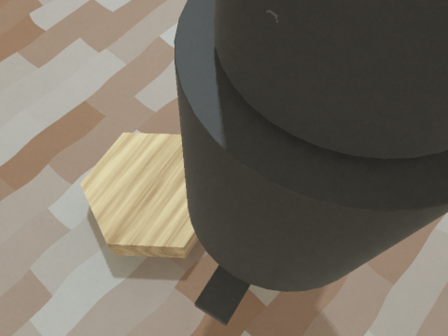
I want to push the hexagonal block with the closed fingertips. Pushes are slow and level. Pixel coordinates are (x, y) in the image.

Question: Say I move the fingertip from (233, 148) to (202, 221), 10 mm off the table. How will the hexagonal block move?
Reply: It slides, and turns clockwise by about 30° (seen from above).
